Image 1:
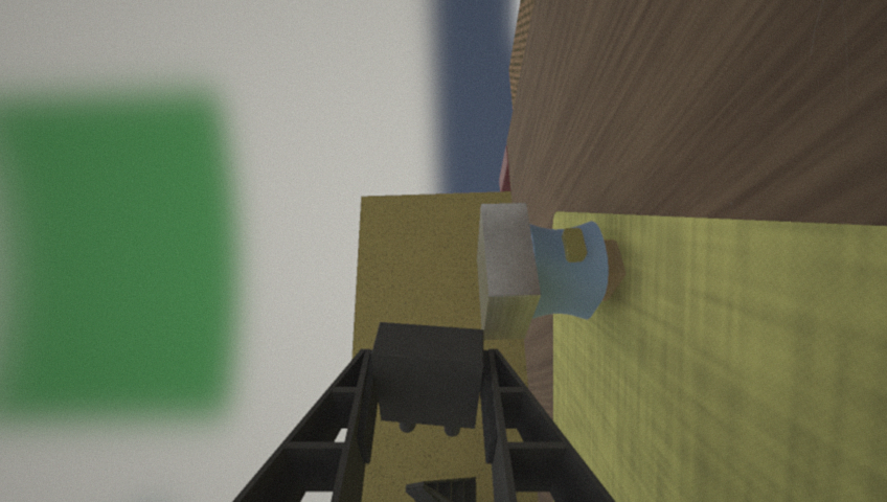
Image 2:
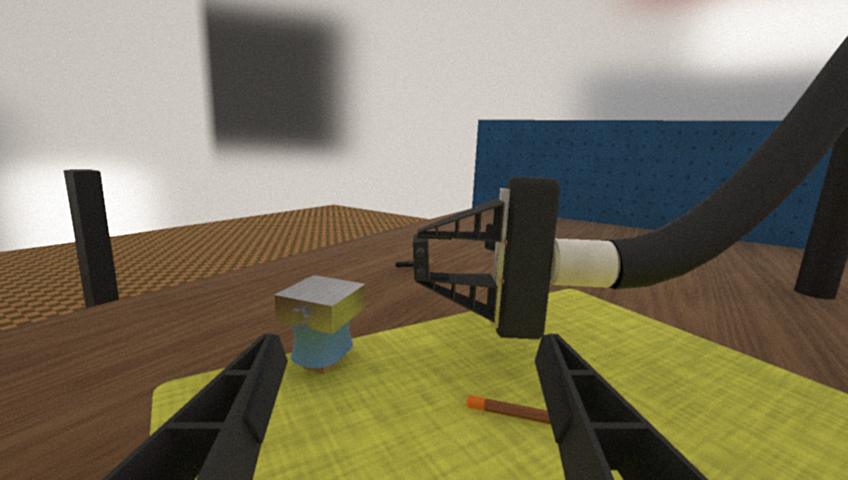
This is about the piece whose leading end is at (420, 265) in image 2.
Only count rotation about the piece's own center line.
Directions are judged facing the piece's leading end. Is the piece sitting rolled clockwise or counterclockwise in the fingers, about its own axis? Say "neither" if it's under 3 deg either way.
counterclockwise
